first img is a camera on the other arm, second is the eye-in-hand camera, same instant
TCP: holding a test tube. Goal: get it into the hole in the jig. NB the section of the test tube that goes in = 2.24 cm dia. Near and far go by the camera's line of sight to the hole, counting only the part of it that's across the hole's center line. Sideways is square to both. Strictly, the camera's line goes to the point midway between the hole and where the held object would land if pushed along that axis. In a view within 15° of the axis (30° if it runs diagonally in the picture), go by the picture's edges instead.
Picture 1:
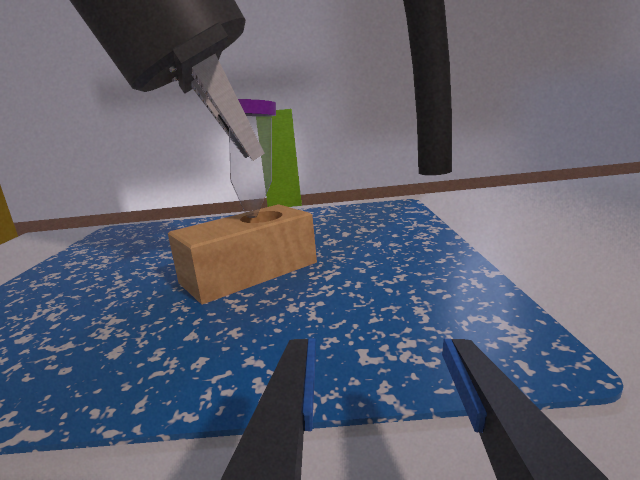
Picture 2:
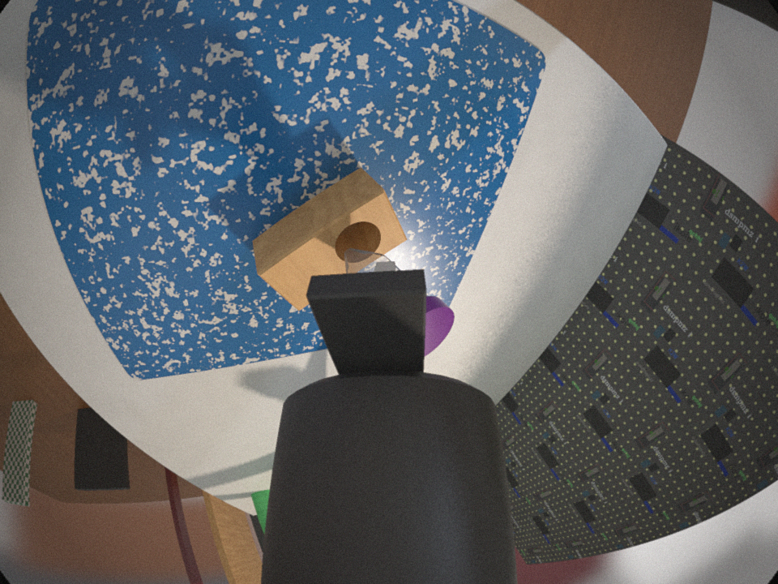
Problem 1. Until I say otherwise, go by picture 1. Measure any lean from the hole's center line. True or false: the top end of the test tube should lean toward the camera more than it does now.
True
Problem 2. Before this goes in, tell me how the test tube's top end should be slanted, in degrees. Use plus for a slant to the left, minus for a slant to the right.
+7°
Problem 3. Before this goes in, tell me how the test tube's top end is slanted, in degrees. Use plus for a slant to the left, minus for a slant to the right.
-7°
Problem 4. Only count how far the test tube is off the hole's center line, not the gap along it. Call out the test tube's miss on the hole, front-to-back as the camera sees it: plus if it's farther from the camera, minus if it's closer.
-4 mm
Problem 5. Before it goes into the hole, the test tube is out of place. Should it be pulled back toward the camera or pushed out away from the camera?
Pushed out
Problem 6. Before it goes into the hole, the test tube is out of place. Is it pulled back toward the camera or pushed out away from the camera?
Pulled back
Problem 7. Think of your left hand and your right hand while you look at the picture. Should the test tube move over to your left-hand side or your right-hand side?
It should move over to the right-hand side.
